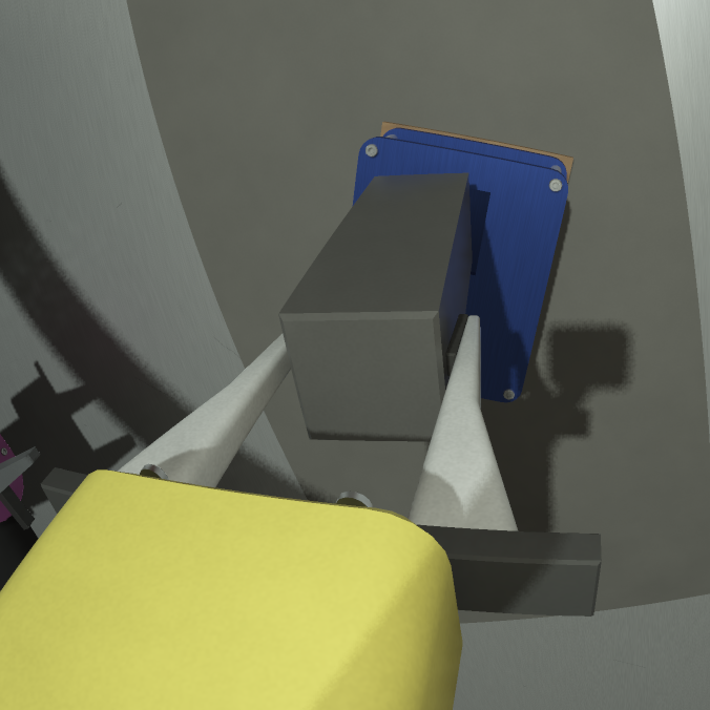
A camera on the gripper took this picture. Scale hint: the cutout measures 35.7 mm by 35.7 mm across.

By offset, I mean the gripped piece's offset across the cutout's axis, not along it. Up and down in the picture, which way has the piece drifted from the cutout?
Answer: Up

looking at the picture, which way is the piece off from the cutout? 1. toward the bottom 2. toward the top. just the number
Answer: 2

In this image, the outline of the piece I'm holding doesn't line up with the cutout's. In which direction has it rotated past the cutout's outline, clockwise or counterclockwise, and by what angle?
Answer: Counterclockwise, 11°.

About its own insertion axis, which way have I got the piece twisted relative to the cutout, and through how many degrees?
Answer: Counterclockwise, through 11 degrees.

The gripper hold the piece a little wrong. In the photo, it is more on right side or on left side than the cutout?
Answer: Left side

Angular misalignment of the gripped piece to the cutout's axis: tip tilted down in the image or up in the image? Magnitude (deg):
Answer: up, 5°

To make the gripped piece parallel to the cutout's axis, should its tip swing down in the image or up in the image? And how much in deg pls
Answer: down, 5°

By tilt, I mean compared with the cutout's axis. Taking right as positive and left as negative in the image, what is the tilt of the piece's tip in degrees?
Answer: -4°

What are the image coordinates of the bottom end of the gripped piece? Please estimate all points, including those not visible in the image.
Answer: (424, 217)

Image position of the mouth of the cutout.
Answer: (439, 226)

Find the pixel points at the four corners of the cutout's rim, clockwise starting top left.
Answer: (403, 176), (490, 192), (475, 275), (392, 258)

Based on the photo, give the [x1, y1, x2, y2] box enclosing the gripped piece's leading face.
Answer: [378, 175, 469, 258]

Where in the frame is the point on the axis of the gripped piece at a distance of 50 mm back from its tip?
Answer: (404, 273)

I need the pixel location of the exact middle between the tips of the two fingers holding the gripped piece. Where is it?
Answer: (390, 322)

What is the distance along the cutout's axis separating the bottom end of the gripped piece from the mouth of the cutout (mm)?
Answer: 13 mm

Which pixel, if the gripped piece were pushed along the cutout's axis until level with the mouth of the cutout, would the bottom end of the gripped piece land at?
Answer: (431, 209)
